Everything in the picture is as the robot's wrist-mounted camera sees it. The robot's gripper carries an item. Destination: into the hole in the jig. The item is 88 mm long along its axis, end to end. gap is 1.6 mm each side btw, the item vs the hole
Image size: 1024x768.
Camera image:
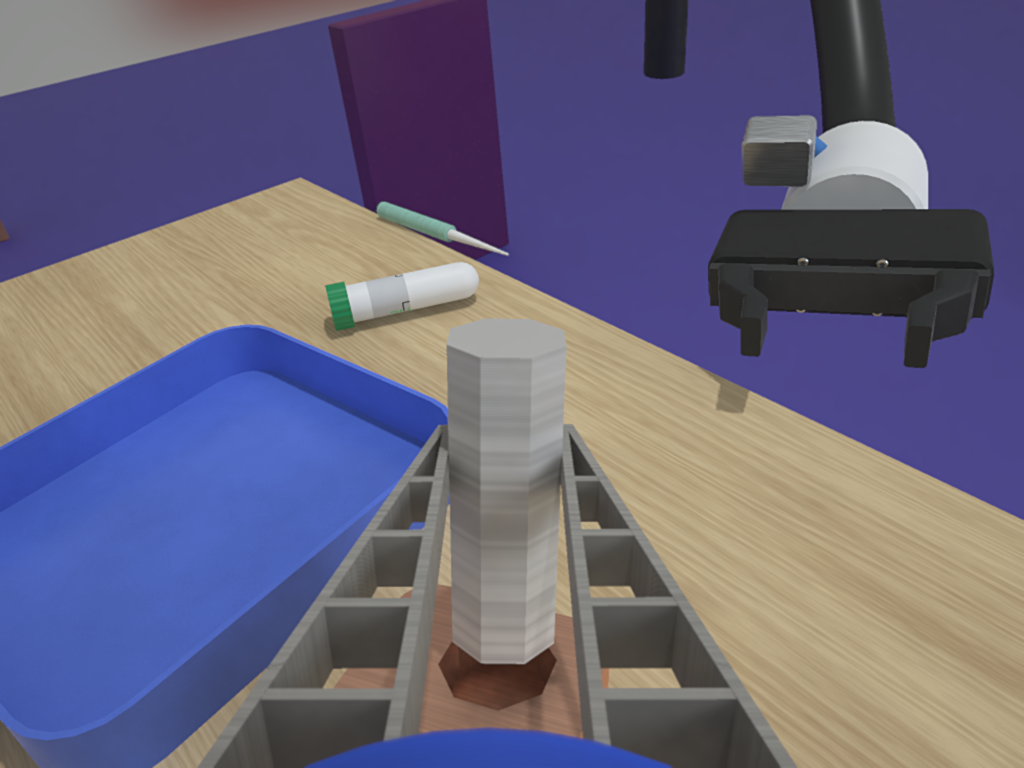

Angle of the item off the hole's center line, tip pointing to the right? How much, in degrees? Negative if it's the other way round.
-2
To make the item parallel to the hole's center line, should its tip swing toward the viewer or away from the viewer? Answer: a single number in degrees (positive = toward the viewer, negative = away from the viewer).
-4
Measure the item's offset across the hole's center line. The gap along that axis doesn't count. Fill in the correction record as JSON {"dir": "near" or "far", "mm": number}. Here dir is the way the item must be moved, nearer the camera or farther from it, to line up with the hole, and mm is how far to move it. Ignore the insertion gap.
{"dir": "near", "mm": 4.3}
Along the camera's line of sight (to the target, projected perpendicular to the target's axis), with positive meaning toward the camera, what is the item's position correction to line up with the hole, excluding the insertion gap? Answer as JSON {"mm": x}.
{"mm": 4.3}
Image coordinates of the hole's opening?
x=497, y=662
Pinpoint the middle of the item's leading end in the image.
x=503, y=628
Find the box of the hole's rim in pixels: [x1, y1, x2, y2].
[440, 621, 554, 708]
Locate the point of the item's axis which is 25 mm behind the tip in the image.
x=504, y=554
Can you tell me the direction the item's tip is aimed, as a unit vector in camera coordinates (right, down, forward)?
[-0.01, 0.92, 0.40]
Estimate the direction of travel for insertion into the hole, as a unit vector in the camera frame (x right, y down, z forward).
[0.03, 0.89, 0.46]
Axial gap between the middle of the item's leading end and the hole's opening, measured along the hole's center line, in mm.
8.5 mm
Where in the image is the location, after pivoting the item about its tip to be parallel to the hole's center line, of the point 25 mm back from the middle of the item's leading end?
x=500, y=558
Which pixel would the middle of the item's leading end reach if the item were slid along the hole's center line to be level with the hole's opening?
x=504, y=650
